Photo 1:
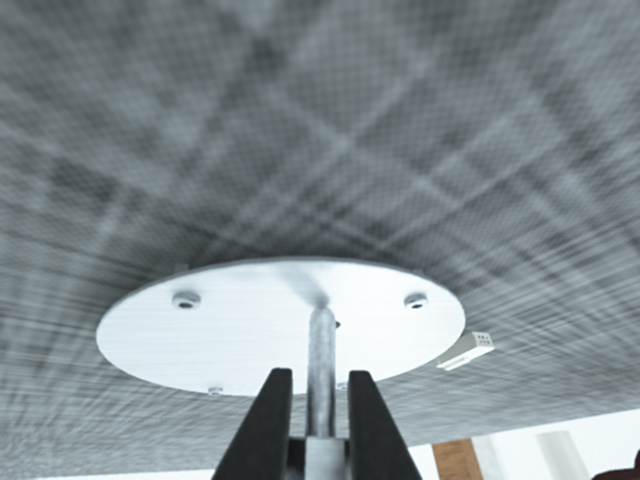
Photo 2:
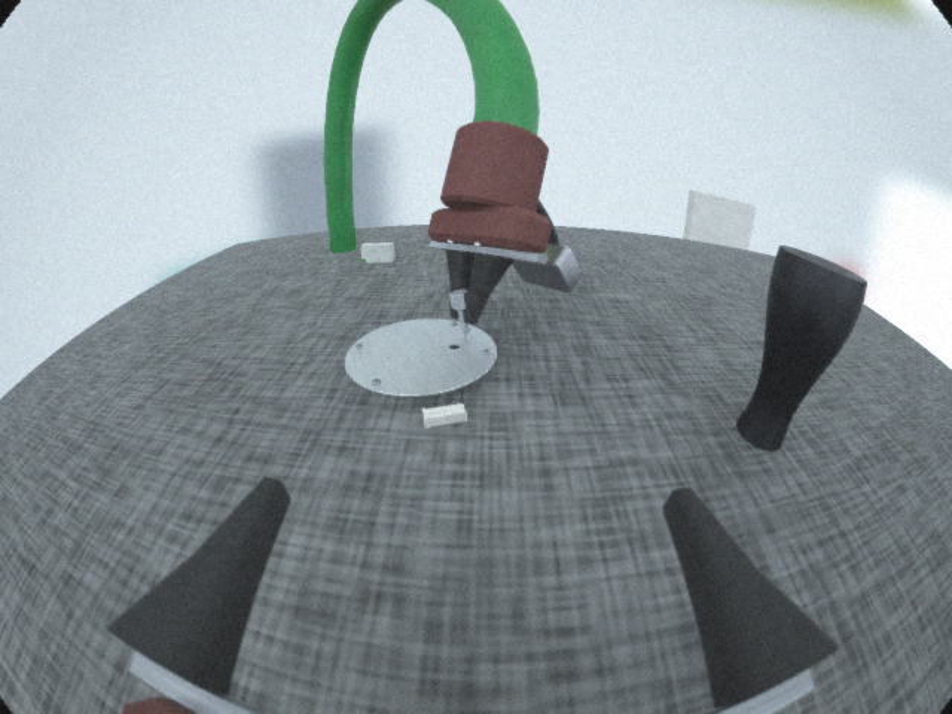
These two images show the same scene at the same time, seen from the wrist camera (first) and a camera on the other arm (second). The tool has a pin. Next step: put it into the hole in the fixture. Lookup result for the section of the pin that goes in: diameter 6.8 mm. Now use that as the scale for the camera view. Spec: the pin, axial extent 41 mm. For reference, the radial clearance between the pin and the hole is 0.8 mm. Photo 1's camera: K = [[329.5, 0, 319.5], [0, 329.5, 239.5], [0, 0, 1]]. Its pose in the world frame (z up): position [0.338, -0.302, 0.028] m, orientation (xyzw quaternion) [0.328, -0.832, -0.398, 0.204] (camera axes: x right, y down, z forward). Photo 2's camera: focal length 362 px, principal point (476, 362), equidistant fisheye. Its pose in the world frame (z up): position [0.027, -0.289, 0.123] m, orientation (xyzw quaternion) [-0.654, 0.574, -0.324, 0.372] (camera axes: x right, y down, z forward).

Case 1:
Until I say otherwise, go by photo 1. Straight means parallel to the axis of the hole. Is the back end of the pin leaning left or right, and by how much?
Left, 6°

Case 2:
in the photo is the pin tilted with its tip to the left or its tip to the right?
right

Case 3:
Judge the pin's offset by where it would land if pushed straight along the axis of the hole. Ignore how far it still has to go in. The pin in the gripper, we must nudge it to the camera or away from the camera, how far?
Away from the camera, 13 mm.

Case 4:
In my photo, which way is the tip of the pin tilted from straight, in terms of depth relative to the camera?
Toward the camera

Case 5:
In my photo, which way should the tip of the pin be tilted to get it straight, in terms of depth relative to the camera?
Away from the camera
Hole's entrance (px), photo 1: (327, 325)
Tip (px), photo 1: (322, 307)
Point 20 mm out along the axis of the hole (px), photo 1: (334, 400)
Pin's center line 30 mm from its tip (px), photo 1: (319, 442)
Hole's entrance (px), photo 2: (454, 346)
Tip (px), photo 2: (467, 340)
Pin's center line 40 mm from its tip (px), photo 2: (459, 293)
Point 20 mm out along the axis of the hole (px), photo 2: (453, 323)
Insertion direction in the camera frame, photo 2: [0.00, 0.86, 0.51]
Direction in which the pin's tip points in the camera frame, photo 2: [0.14, 0.86, 0.49]
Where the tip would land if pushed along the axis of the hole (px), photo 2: (467, 341)
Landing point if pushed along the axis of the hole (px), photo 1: (322, 306)
